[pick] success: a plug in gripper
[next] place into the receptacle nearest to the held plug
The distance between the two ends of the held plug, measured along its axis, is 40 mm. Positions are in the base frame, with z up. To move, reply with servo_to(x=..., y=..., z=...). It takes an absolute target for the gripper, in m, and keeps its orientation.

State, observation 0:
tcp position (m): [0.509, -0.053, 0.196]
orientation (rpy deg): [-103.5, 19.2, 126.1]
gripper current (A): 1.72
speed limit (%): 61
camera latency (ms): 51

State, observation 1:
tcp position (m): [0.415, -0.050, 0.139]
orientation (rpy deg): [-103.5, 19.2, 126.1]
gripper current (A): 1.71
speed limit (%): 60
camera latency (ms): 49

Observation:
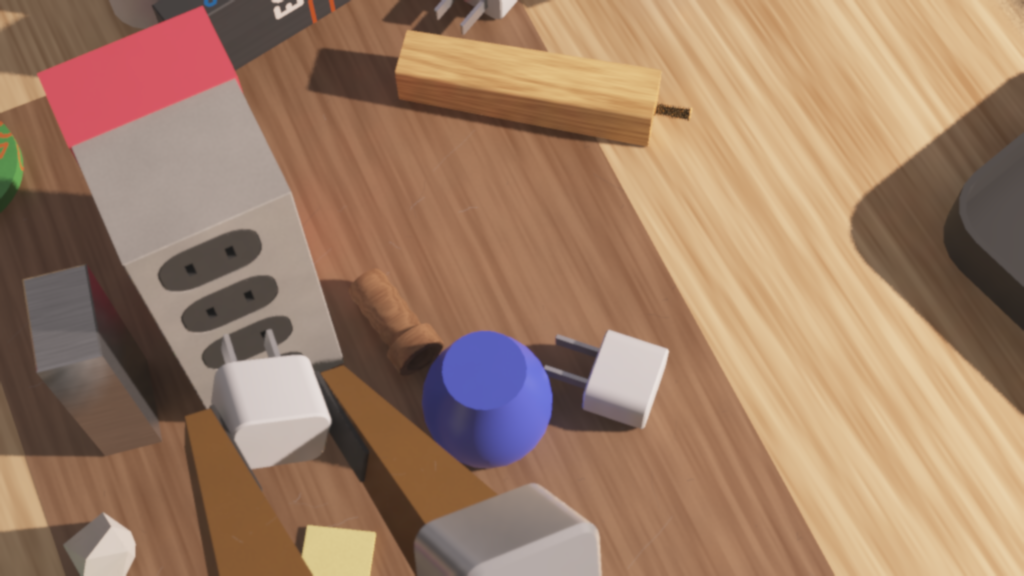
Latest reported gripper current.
1.71 A
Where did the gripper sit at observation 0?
[0.509, -0.053, 0.196]
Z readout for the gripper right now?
0.139
